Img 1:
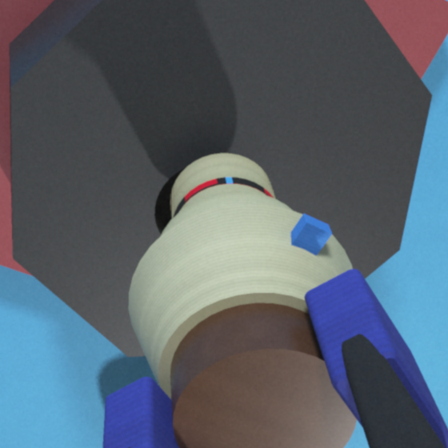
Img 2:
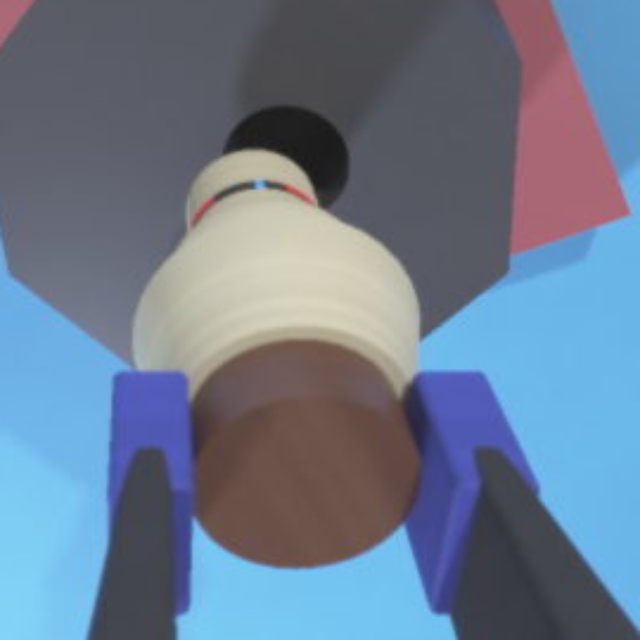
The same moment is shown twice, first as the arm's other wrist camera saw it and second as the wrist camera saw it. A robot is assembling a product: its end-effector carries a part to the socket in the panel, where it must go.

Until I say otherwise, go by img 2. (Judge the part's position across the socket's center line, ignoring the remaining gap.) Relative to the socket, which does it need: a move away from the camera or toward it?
toward
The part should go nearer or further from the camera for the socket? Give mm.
Nearer, 4.7 mm.
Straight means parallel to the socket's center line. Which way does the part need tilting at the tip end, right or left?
Right
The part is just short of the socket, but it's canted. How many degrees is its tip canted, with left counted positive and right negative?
+11°
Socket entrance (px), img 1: (202, 209)
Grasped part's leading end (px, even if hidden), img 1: (221, 197)
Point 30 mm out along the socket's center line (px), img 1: (238, 268)
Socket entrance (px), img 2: (285, 165)
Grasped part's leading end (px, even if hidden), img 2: (249, 206)
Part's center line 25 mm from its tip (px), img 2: (265, 284)
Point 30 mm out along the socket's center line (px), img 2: (271, 248)
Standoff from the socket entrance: 8.8 mm
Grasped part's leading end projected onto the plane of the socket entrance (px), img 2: (254, 184)
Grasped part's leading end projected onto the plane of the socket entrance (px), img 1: (211, 183)
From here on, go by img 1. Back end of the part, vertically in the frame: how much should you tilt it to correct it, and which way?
6°, up
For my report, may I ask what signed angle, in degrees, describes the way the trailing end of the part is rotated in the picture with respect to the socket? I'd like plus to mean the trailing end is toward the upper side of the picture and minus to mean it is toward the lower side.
-6°
